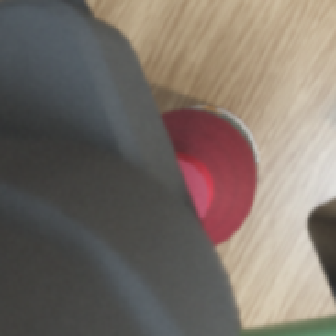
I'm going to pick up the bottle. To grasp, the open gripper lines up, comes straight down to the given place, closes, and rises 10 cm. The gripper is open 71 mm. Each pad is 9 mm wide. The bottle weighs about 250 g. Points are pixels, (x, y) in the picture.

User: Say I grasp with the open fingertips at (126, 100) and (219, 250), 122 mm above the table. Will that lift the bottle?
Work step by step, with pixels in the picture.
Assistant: Way in: clear.
The fingers overlap it by 26 mm from their tips.
Width at the pads: 29 mm
Once gripped, the pads press on it about 20° from head-on.
Weight: about 250 g
Center of mass: (194, 170), 1 mm horizontally from the middle of where it's gripped
The pads can hold that.
Answer: Yes
